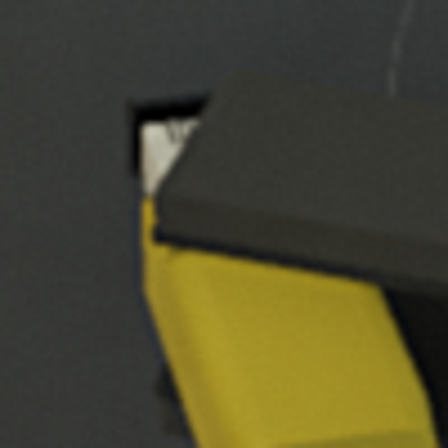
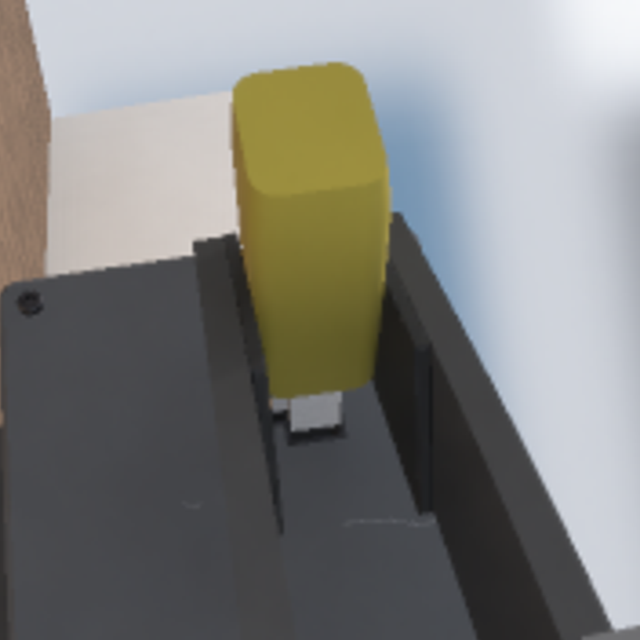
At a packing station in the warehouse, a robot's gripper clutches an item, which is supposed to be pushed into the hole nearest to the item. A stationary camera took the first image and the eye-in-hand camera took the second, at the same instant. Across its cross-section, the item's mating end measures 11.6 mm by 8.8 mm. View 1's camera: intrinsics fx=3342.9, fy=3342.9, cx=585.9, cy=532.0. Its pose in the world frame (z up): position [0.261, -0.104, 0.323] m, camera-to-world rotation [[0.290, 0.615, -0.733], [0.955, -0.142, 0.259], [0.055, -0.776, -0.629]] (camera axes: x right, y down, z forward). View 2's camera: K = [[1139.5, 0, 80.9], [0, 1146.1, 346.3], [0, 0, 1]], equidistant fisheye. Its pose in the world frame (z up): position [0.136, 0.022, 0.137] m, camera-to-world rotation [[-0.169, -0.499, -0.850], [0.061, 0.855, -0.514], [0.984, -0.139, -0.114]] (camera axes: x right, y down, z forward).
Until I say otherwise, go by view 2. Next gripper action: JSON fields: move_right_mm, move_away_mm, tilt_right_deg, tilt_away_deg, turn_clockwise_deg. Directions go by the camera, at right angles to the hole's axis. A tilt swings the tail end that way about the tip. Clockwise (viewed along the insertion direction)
{"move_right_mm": 0.1, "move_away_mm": 0.1, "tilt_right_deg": 0, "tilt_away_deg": 0, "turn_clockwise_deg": 0}
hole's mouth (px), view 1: (196, 132)
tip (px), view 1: (203, 148)
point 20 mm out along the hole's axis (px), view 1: (241, 248)
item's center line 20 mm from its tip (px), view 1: (249, 265)
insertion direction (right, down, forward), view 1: [-0.29, -0.61, 0.73]
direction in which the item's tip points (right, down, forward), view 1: [-0.29, -0.61, 0.73]
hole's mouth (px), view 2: (309, 399)
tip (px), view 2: (309, 391)
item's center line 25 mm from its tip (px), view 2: (309, 293)
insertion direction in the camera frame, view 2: [0.17, 0.50, 0.85]
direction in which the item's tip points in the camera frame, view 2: [0.17, 0.50, 0.85]
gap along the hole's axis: 3 mm
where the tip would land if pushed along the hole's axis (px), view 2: (308, 400)
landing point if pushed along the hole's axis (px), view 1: (198, 133)
